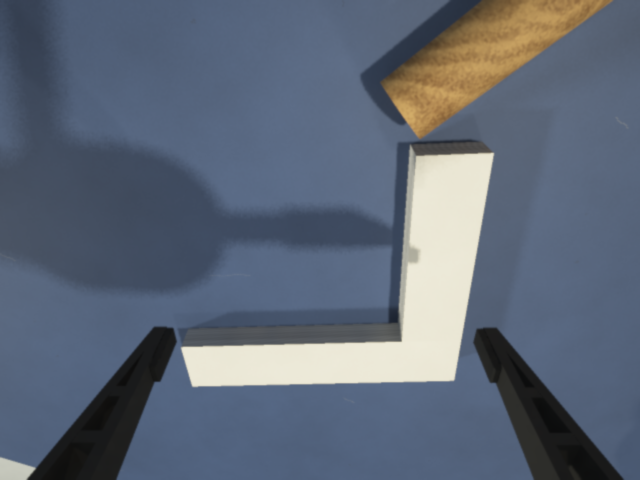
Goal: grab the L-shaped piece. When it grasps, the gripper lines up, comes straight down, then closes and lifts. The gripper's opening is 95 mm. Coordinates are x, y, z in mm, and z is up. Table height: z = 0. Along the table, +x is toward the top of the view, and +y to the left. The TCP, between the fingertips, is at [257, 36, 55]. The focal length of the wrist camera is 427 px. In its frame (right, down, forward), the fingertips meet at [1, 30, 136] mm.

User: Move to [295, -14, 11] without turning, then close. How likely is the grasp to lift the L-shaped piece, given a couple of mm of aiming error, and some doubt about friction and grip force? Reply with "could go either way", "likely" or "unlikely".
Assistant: could go either way

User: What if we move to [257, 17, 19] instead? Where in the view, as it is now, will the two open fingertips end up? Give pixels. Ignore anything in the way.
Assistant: [251, 269] and [495, 269]
